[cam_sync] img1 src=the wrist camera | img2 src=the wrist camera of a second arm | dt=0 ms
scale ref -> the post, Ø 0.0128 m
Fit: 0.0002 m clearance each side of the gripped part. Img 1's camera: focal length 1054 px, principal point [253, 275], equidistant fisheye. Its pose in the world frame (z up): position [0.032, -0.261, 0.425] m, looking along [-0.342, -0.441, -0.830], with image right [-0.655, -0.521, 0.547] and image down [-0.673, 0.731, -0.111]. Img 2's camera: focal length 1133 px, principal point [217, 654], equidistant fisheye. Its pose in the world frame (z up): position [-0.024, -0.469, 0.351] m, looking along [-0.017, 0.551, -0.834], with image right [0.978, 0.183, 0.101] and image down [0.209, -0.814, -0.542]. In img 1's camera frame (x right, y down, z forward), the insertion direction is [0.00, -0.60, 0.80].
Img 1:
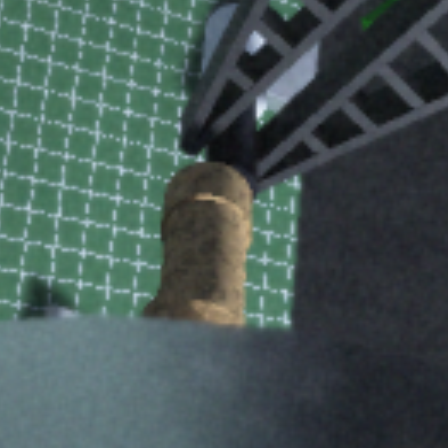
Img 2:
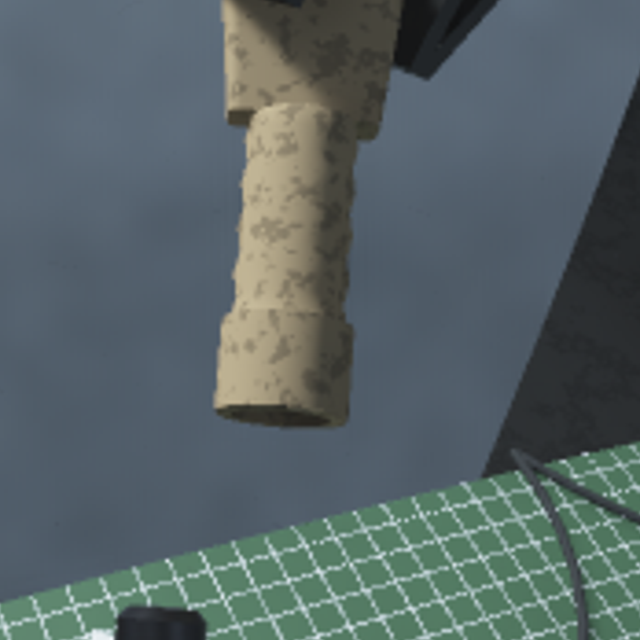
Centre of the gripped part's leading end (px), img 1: [208, 198]
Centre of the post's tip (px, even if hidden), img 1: [230, 193]
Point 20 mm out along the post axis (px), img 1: [228, 243]
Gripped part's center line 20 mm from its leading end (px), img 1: [204, 256]
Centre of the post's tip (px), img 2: [163, 607]
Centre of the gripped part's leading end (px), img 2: [281, 418]
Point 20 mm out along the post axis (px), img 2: [174, 463]
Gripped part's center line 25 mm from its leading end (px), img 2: [294, 238]
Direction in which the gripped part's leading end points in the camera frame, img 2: [-0.08, 0.99, 0.06]
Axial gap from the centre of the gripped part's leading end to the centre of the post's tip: 0.0262 m
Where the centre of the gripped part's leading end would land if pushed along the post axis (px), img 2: [265, 616]
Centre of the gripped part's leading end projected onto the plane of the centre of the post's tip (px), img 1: [212, 134]
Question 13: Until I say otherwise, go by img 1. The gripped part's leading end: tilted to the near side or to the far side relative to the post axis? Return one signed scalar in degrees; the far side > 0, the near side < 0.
0
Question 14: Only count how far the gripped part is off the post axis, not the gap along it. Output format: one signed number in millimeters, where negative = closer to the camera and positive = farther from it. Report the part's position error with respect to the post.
-15.2
